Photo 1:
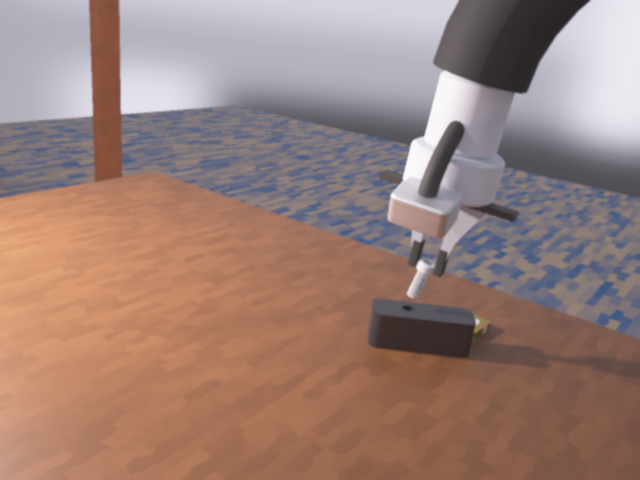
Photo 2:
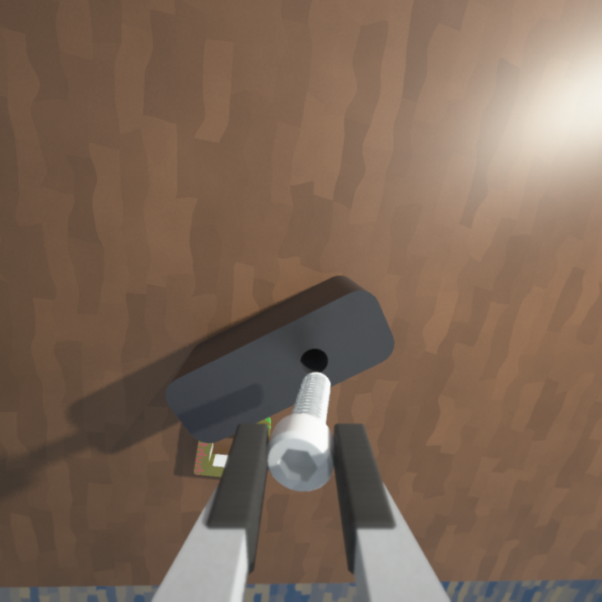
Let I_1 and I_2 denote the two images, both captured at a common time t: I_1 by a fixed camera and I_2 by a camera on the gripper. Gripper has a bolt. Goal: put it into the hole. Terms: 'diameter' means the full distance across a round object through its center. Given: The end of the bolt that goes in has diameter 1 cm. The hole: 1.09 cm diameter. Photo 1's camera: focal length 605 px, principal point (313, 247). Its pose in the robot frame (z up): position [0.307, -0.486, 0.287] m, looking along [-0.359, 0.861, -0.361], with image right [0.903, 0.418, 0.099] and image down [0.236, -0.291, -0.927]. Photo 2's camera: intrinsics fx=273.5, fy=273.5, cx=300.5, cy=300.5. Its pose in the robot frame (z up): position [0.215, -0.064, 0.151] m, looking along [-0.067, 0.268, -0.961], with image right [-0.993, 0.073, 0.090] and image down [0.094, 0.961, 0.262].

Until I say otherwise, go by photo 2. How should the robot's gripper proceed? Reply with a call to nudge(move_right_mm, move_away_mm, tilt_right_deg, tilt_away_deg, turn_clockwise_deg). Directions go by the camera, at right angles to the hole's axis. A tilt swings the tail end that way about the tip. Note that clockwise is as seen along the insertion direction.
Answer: nudge(1.5, -2.4, 14, 7, 0)
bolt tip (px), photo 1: (412, 295)
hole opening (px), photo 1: (408, 308)
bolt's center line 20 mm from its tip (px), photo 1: (421, 277)
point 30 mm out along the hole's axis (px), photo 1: (413, 276)
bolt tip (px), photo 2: (316, 384)
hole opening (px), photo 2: (314, 361)
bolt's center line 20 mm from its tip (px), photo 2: (307, 421)
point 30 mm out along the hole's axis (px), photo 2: (328, 412)
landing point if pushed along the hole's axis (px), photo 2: (312, 367)
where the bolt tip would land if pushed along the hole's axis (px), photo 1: (410, 307)
